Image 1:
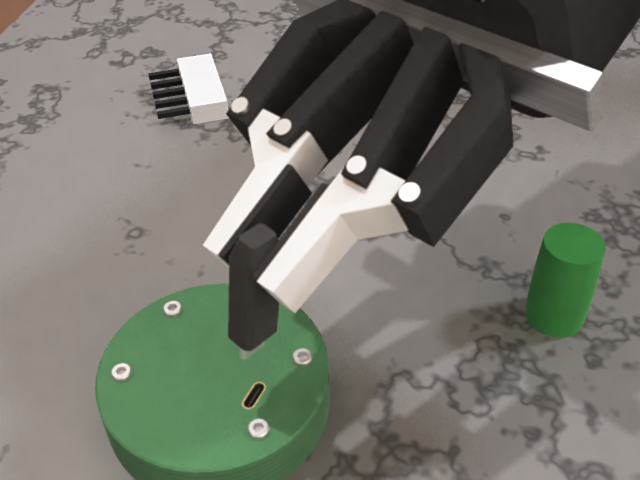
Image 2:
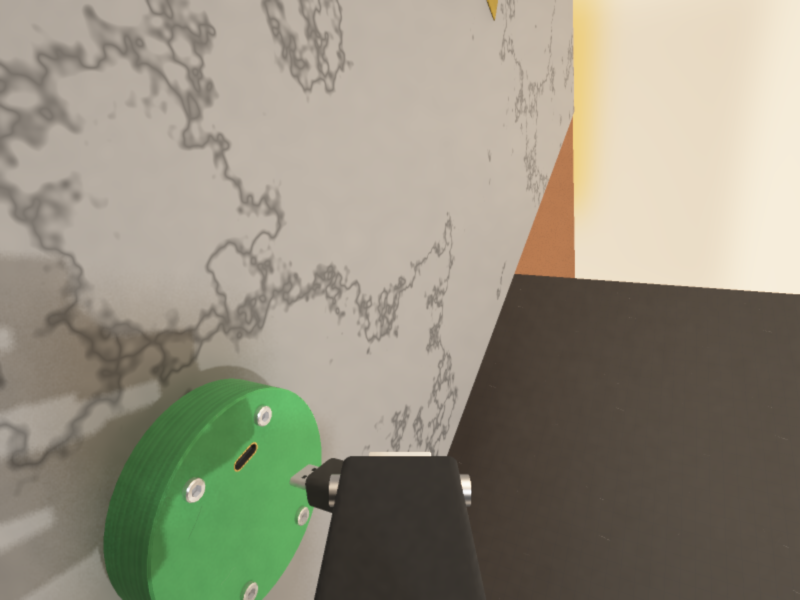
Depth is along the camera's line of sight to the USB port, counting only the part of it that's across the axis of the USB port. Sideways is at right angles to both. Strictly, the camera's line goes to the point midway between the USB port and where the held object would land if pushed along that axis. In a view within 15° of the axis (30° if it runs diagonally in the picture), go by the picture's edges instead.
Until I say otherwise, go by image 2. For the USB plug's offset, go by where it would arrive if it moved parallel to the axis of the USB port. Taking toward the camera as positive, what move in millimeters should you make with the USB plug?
-0.9 mm
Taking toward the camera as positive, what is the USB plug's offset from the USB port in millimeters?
0.9 mm
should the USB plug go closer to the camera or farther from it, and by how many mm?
farther from the camera, 0.9 mm
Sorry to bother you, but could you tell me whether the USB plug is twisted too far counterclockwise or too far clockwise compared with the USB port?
Clockwise
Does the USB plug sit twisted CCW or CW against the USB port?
It sits twisted 17° CW.
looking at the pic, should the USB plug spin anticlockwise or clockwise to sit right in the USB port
anticlockwise
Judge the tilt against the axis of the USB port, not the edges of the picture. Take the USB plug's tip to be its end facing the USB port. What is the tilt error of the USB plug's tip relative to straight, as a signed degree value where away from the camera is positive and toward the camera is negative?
+6°
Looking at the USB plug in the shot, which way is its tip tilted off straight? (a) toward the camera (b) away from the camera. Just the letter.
b
